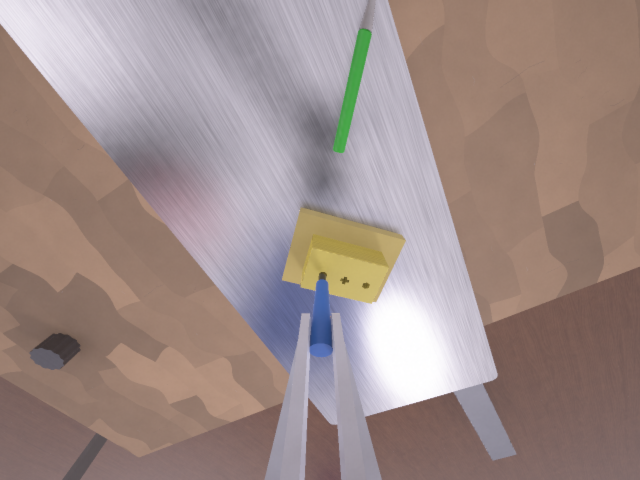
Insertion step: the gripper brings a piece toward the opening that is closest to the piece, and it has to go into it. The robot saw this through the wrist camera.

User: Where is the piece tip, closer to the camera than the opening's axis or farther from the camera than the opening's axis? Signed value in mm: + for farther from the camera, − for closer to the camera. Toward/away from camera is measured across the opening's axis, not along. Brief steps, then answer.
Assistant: Leading end at x=322, y=276, opening at x=322, y=275
Gap along the axis ≈ 3.3 mm
Pushed straight in, it lands at x=322, y=273
Its miss has a component of 1.6 px closer to the camera
Scale that way ≈ 1.07 px/mm
Offset = 1.6 / 1.07 = 1.5 mm
So: -1.5
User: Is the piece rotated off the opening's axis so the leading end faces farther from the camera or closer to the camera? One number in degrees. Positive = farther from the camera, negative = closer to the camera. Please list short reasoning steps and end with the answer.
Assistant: If it were straight, the piece would be seen about 34° from end-on
It's seen about 43° from end-on
Its tail end leans 43 - 34 = 9° farther from the camera, so its leading end points closer to the camera
So: -9
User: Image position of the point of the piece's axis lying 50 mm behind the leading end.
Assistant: x=321, y=332
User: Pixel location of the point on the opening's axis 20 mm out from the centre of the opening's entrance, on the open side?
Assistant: x=323, y=290
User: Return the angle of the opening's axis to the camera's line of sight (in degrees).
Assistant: 33 degrees
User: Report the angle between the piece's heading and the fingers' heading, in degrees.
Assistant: 16 degrees
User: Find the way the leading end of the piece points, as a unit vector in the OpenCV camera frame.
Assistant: [0.02, -0.57, 0.82]
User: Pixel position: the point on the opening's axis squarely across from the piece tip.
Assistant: x=322, y=277
